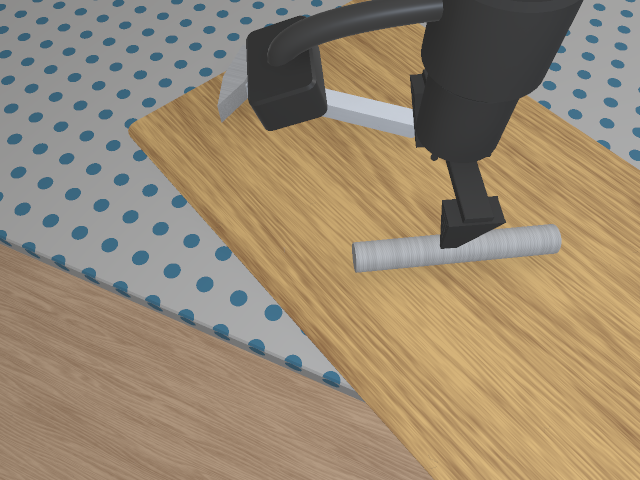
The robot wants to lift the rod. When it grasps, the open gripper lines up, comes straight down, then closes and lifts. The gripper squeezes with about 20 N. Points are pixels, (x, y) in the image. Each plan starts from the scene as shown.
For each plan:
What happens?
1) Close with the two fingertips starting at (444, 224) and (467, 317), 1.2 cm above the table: It's held firmly, and lifts cleanly.
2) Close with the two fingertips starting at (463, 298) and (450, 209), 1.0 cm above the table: It's held firmly, and lifts cleanly.
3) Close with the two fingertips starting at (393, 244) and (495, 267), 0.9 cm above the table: A finger hits the rod on the way in.
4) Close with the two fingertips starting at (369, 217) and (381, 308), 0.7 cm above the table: It's held firmly, and lifts cleanly.
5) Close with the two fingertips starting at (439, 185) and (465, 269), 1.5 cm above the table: It's held firmly, and lifts cleanly.
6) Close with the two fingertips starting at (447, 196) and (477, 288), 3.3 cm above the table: The fingers miss it, and close on air.
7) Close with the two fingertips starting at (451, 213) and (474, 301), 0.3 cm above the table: It's held firmly, and lifts cleanly.
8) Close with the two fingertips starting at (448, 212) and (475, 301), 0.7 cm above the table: It's held firmly, and lifts cleanly.
